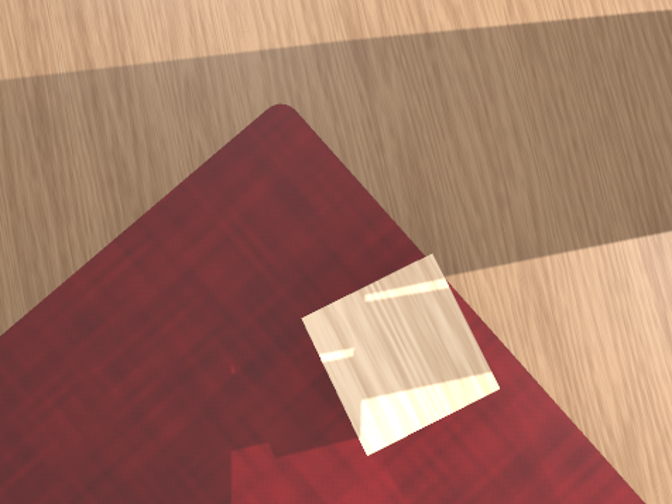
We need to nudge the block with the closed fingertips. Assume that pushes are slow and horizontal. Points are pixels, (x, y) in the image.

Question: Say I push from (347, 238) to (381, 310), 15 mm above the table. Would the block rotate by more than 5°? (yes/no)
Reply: no
